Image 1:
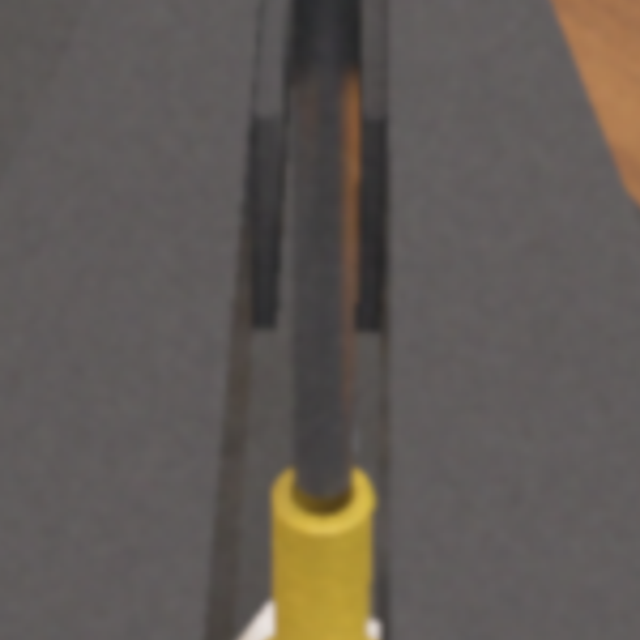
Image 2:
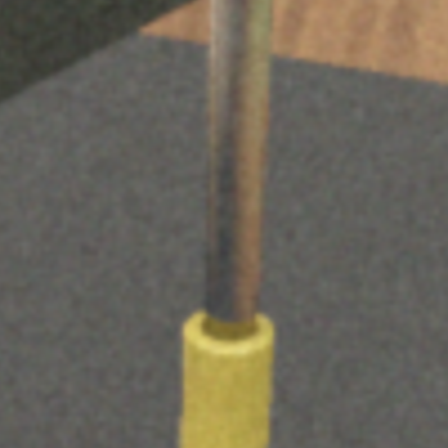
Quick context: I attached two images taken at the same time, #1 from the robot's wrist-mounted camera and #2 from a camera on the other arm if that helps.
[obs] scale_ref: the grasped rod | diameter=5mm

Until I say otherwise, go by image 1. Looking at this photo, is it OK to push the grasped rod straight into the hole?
Yes. It's lined up and straight, so guide it straight in.
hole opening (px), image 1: (322,492)
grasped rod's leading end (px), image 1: (323,473)
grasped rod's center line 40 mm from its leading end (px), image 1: (326,62)
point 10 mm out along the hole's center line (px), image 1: (324,398)
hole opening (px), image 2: (229,326)
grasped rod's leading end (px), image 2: (231,307)
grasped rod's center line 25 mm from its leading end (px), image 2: (240,40)
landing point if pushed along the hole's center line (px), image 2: (230,325)
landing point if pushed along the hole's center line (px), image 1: (322,491)
